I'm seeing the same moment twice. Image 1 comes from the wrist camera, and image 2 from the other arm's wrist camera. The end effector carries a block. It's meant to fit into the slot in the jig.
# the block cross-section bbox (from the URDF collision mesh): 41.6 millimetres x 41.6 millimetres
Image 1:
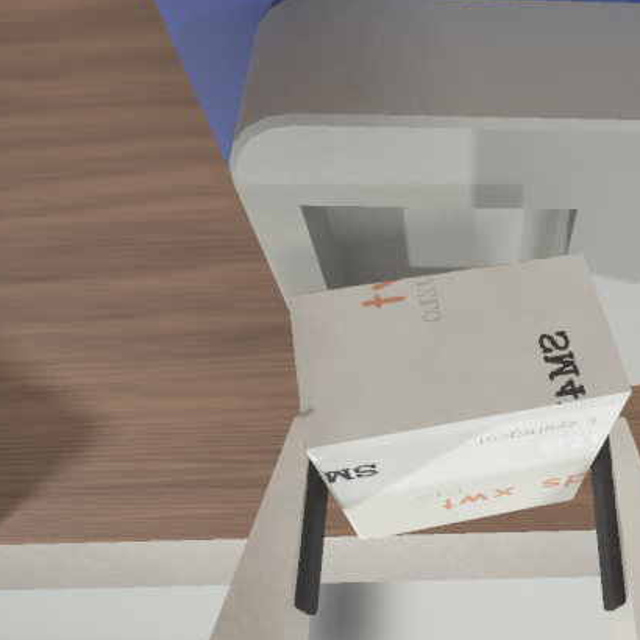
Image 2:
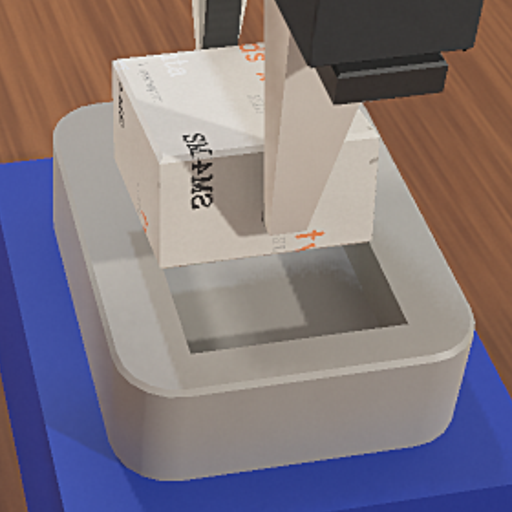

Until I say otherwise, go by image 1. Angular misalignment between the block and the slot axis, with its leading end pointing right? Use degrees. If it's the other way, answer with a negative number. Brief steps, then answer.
Leading end at (443, 350)
20 mm back along its center line: (466, 455)
If it were straight, that would be at (441, 458)
The difference has a component of 24.5 px right
At about 6.29 px/mm, that's 24.5 / 6.29 = 3.9 mm
Its back end leans asin(3.9 / 20) = 11° that way, so its leading end points left
=> -11
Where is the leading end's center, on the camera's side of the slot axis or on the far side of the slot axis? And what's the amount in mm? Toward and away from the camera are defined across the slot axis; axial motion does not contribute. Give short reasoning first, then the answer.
Image 1: leading end at (443, 350), slot at (443, 295)
Image 2: leading end at (236, 200), slot at (268, 259)
Let g be the gap along the axis, d the offset away from image 1's camera, and s the offset to the right in image 1
s ≈ 0.0 mm
In image 1 it looks 9.2 mm out along the axis: 0.79 g + 0.61 d = 9.2
In image 2 it looks -7.8 mm across the axis (right is positive): 0.94 d - 0.33 s = -7.8
Solving: g = 18.1 mm, d = -8.3 mm
=> 8.3 mm to the camera's side
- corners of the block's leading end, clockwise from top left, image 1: (296, 294), (573, 253), (540, 388), (347, 421)
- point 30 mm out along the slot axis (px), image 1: (442, 433)
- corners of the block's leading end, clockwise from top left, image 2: (119, 163), (300, 140), (365, 242), (163, 268)
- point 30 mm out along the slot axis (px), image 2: (281, 152)
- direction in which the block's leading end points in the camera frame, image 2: [0.05, 0.87, 0.48]
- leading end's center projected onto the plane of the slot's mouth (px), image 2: (229, 263)
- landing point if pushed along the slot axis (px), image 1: (444, 267)
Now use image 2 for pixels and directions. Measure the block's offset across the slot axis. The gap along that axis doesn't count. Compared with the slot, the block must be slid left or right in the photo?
Right
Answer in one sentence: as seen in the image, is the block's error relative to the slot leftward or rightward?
Its error is leftward.
